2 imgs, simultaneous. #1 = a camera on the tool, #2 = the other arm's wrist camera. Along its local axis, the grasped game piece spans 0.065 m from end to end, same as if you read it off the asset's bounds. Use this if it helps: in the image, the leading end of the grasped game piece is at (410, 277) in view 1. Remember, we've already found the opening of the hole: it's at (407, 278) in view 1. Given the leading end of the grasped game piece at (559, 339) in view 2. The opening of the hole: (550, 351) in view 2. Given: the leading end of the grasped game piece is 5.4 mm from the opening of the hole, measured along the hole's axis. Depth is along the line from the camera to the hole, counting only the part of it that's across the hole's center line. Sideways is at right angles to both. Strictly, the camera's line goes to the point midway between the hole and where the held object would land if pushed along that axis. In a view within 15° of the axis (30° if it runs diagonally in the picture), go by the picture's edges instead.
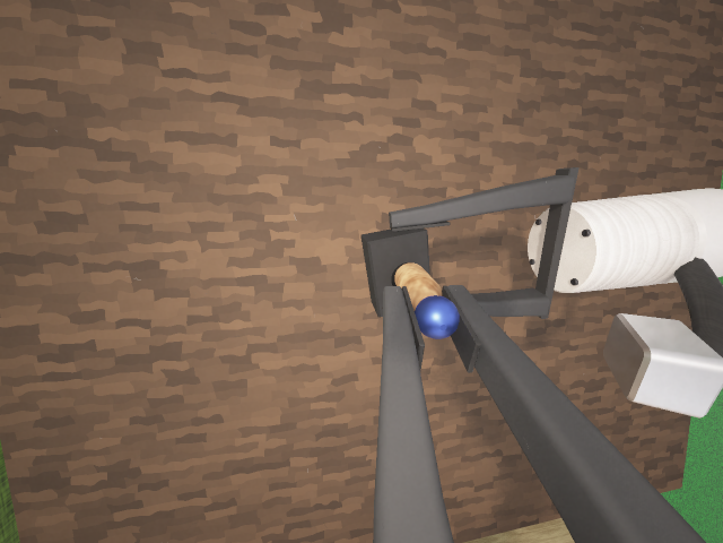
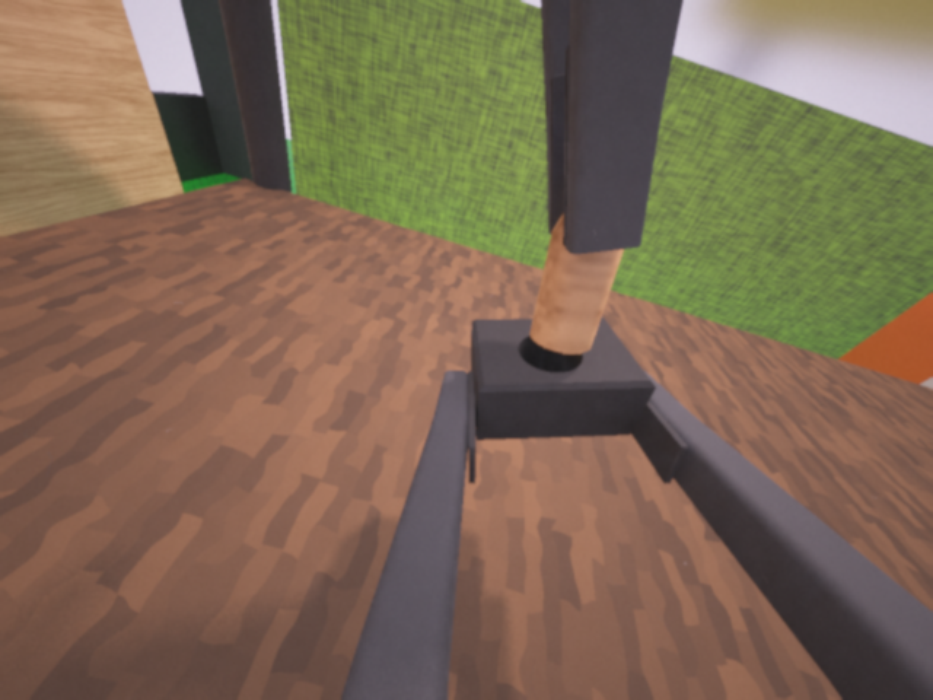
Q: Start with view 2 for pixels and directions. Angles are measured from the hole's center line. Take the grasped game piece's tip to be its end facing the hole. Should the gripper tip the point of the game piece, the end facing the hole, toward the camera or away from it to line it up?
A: Away from it
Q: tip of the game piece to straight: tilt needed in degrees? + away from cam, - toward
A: +10°
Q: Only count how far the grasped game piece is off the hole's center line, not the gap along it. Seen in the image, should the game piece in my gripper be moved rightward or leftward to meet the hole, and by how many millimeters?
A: Leftward, 2 mm
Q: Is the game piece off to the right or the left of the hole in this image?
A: The right
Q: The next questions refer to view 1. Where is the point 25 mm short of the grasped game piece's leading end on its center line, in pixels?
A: (418, 291)
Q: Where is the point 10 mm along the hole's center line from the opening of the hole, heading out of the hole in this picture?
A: (412, 283)
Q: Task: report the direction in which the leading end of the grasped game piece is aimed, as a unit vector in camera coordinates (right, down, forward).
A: [0.00, -0.27, 0.96]
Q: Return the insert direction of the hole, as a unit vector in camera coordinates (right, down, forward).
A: [-0.16, -0.33, 0.93]
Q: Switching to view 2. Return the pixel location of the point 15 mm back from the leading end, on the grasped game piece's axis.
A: (571, 298)
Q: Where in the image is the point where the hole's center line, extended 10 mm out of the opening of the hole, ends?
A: (555, 328)
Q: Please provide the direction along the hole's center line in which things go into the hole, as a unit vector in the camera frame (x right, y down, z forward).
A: [-0.01, 0.79, 0.62]
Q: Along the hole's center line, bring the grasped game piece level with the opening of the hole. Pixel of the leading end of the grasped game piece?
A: (556, 352)
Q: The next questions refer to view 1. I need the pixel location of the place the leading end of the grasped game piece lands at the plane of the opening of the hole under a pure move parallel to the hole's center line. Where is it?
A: (407, 274)
